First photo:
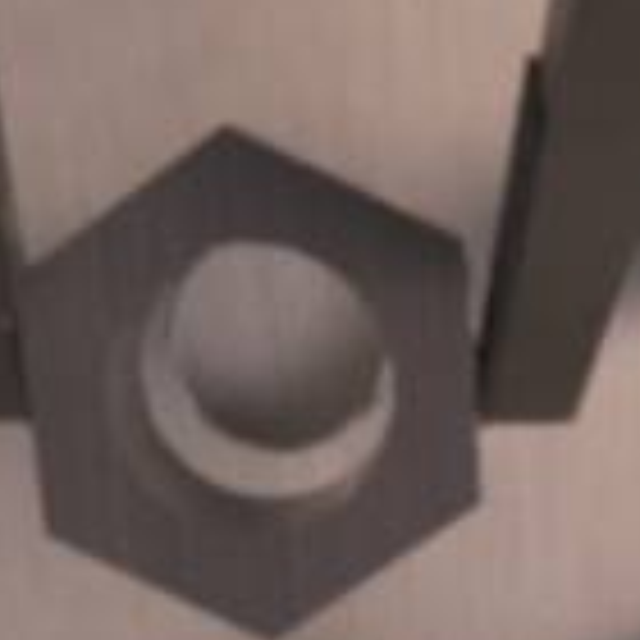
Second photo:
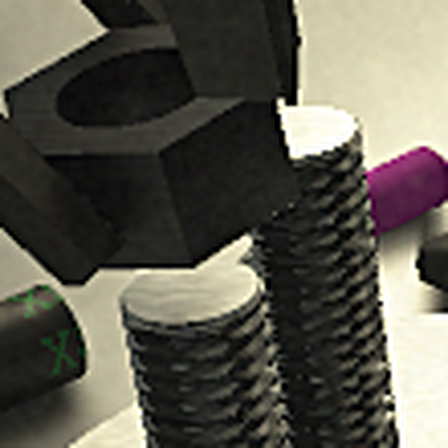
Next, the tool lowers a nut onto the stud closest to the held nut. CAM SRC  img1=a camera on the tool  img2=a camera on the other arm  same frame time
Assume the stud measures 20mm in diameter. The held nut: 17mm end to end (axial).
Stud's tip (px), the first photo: [281, 342]
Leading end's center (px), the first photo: [271, 366]
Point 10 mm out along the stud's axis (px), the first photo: [283, 361]
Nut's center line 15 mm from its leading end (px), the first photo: [252, 388]
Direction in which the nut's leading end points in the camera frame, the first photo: [0.09, -0.29, 0.95]
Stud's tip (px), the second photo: [191, 289]
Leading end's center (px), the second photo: [169, 202]
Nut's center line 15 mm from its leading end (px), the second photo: [138, 100]
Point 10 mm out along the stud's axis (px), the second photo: [179, 222]
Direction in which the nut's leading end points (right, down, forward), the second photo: [0.16, 0.78, 0.61]
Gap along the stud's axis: 13.6 mm
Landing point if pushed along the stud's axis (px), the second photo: [186, 293]
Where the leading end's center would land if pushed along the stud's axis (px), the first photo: [268, 339]
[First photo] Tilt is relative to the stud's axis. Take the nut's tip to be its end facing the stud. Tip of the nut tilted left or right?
Right
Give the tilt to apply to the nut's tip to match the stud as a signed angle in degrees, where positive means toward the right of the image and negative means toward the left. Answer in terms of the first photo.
-6.0°
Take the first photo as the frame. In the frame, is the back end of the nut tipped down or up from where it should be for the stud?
up
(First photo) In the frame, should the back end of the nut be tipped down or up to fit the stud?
down
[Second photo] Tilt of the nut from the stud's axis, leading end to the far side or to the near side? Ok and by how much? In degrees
Far side, 3.4°
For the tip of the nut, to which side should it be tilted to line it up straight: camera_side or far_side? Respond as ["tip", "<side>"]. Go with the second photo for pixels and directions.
["tip", "camera_side"]
